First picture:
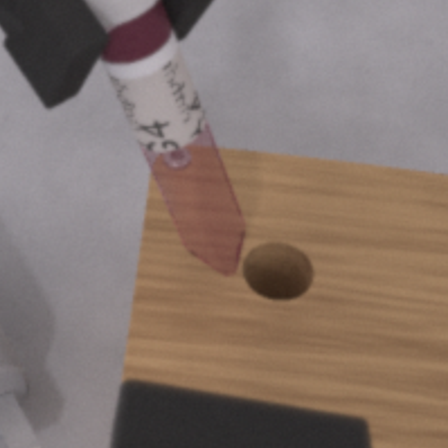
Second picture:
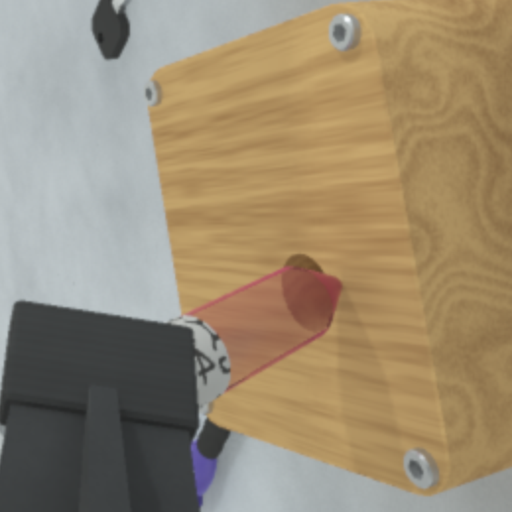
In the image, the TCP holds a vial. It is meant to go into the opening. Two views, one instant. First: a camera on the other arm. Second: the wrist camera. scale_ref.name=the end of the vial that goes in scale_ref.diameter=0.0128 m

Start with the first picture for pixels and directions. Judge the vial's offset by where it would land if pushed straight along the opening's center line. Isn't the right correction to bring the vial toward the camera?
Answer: No
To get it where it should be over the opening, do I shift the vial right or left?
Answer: right
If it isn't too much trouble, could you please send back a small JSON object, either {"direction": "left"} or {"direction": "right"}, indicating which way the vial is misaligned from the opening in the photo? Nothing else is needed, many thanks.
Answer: {"direction": "left"}
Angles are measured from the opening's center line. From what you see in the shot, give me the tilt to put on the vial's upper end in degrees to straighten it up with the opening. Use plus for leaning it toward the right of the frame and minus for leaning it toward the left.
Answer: 20°
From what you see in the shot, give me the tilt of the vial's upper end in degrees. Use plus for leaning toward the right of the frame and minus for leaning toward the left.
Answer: -20°
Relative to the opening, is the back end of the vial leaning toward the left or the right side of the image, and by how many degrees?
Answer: Toward the left side, 20 degrees
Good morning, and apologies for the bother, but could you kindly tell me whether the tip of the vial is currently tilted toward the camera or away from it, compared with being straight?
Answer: Toward
